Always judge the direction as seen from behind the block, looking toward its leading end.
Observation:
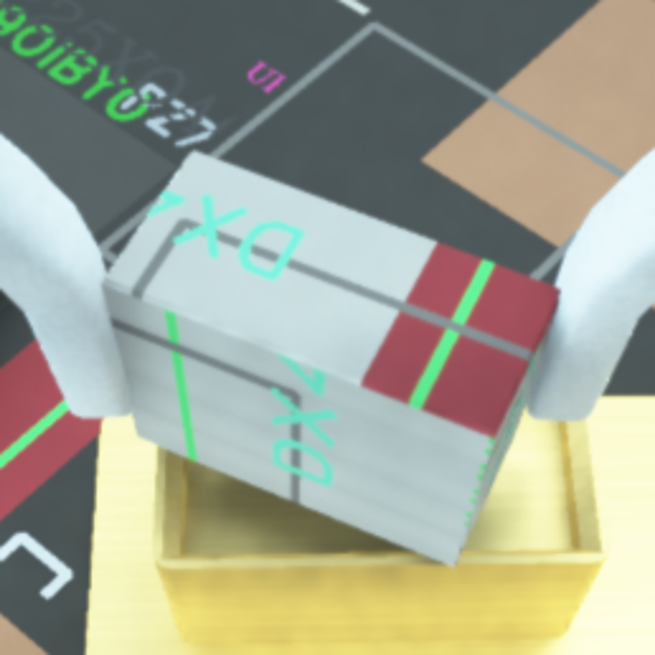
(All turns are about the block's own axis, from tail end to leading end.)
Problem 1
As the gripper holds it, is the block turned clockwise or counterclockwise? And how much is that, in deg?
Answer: Clockwise, 24 degrees

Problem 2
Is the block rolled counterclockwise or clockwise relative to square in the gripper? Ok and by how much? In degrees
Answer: Clockwise, 24 degrees
